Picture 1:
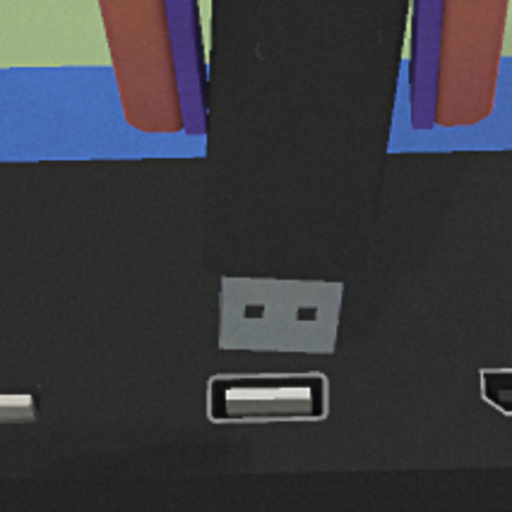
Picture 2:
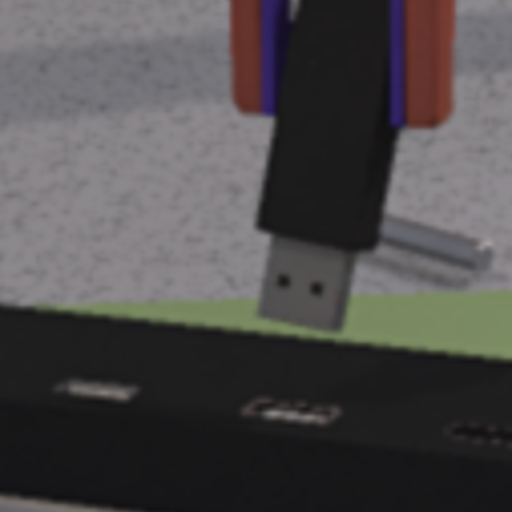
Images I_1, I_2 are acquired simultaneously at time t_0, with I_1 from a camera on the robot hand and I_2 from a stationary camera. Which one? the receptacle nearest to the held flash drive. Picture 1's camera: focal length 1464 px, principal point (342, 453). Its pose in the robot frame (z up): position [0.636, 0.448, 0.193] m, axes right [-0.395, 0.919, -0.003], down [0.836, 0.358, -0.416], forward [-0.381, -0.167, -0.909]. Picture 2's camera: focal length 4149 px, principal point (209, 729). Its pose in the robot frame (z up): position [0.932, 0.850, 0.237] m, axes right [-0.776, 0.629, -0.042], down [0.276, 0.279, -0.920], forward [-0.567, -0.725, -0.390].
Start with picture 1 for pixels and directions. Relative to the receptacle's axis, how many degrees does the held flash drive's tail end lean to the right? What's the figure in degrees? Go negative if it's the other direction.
8

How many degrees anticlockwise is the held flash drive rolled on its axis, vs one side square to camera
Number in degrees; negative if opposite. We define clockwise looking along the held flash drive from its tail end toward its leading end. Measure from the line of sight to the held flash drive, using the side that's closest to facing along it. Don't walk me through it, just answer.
4

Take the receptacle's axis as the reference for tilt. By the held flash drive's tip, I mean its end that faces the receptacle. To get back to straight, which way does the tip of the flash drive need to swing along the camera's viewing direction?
Away from the camera

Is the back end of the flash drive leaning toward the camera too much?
No

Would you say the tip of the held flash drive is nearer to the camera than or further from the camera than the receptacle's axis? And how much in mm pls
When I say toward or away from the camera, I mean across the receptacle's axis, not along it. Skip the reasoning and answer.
Further, 0.2 mm
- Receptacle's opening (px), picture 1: (267, 397)
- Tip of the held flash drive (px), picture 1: (276, 337)
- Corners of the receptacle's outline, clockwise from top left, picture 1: (212, 379), (322, 376), (323, 416), (211, 419)
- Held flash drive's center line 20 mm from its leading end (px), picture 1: (290, 185)
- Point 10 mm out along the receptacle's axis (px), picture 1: (262, 355)
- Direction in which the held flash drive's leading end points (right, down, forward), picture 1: [-0.10, 0.66, 0.75]
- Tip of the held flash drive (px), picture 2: (299, 324)
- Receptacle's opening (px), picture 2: (291, 412)
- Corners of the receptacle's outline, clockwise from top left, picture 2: (244, 412), (259, 402), (338, 411), (323, 422)
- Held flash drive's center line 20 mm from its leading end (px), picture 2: (325, 185)
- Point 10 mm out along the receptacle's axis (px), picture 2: (288, 345)
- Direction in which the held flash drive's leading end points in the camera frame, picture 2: [-0.18, 0.97, 0.19]
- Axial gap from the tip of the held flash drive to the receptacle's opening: 13.2 mm
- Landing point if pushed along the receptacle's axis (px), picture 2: (302, 412)
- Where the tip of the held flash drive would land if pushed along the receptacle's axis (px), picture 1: (281, 394)
